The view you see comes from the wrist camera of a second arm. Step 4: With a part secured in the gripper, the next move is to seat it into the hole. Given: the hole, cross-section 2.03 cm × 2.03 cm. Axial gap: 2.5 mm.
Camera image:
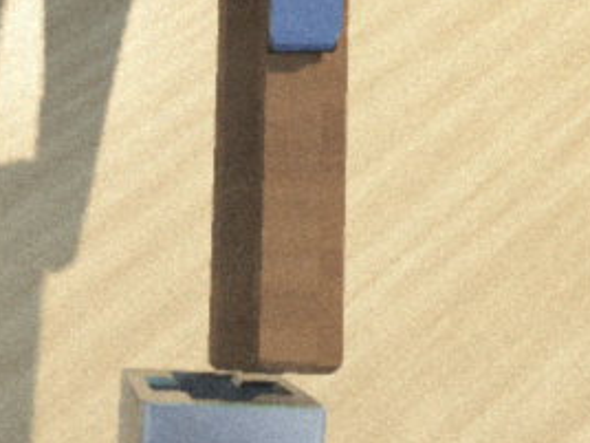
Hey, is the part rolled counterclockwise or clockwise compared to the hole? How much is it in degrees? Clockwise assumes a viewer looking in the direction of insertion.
clockwise, 3 degrees
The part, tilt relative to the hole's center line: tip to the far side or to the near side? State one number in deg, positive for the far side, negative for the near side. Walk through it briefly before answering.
If it were straight, the part would be seen about 80° from end-on
It's seen about 93° from end-on
Its tail end leans 93 - 80 = 13° to the far side, so its tip points to the near side
Final answer: -13
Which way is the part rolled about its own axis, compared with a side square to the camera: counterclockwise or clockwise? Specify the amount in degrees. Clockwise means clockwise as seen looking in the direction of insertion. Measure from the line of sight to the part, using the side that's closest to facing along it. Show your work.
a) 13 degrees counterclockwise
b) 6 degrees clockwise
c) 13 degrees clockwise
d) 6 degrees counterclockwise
Across its tip, its midline runs from [219, 369] to [326, 374]
Square to the camera, that would run from [218, 370] to [328, 374]
So it's rolled about 13° counterclockwise
Final answer: a
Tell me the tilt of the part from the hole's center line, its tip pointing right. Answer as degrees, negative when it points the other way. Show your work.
Tip at [272, 372]
50 mm back along its center line: [280, 65]
If it were straight, that would be at [295, 46]
The difference has a component of 12.5 px left
At about 6.6 px/mm, that's 12.5 / 6.6 = 1.9 mm
Its tail end leans asin(1.9 / 50) = 2° that way, so its tip points right
Final answer: 2
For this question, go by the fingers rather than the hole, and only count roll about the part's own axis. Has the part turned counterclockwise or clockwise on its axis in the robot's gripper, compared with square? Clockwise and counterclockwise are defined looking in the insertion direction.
counterclockwise
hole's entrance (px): [215, 385]
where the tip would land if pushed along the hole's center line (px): [271, 387]
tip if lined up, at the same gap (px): [216, 370]
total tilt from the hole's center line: 13 degrees
